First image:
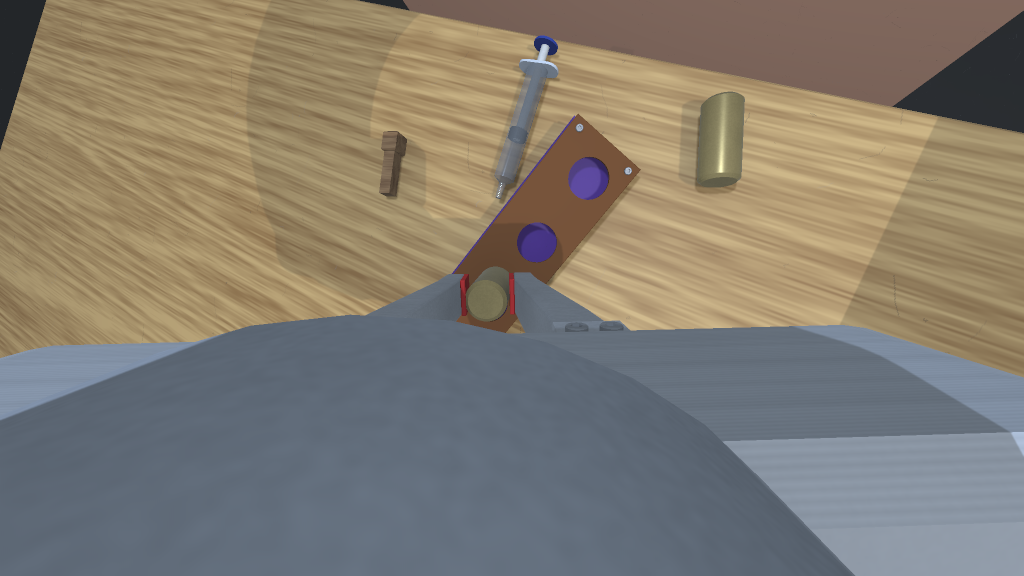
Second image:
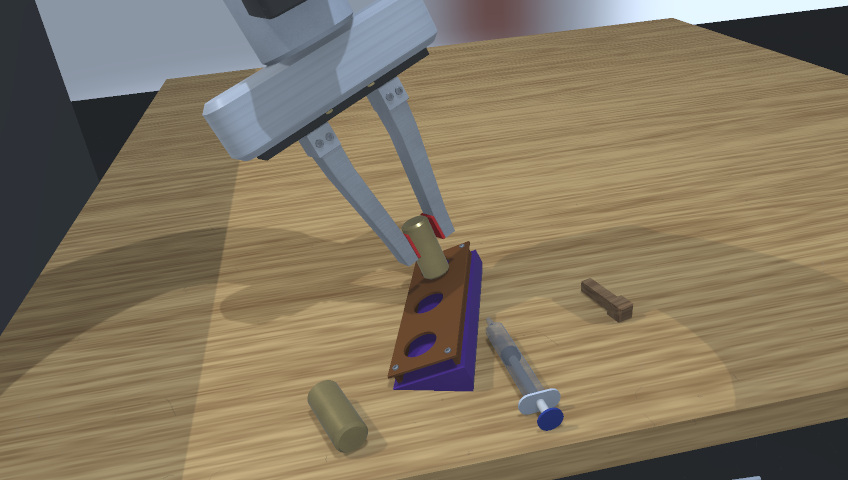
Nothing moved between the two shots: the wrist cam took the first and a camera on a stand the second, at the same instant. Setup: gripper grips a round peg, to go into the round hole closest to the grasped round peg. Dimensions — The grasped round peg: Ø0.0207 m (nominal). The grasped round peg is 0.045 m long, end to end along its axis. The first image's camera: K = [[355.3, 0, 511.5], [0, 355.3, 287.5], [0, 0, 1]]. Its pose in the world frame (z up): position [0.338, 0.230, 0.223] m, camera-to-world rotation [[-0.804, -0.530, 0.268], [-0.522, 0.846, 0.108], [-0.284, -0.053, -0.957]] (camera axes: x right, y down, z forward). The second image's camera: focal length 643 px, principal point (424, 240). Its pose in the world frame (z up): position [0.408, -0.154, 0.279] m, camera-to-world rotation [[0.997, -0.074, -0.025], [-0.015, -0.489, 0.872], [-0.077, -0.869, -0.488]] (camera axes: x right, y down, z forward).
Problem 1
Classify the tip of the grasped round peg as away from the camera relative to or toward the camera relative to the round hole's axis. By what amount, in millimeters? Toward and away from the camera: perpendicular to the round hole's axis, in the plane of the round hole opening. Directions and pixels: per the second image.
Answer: toward, 13.6 mm
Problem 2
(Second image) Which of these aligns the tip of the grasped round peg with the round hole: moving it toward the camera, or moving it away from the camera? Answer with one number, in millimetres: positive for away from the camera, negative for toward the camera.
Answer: 13.6
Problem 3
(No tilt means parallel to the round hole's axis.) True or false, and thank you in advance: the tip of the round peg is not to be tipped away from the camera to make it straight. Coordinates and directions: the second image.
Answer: False
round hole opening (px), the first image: (488, 303)
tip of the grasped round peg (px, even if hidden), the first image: (496, 283)
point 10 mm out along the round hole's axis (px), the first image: (487, 307)
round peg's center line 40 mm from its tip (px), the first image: (486, 299)
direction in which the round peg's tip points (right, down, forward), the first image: [0.07, -0.21, 0.97]
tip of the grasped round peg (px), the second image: (437, 272)
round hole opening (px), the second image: (435, 267)
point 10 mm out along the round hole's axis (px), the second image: (429, 256)
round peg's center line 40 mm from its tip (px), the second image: (416, 227)
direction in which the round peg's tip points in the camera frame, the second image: [0.39, 0.85, 0.35]
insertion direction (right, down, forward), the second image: [0.45, 0.80, 0.40]
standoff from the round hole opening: 1.4 mm
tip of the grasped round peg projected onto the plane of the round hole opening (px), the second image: (438, 274)
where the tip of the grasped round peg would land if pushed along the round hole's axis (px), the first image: (496, 282)
